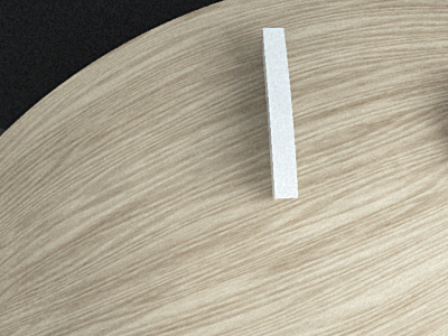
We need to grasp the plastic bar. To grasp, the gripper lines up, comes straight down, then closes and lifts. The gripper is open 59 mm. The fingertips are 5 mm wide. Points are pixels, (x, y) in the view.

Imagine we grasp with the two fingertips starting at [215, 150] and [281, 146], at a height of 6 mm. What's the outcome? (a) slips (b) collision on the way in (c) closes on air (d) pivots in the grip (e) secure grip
b
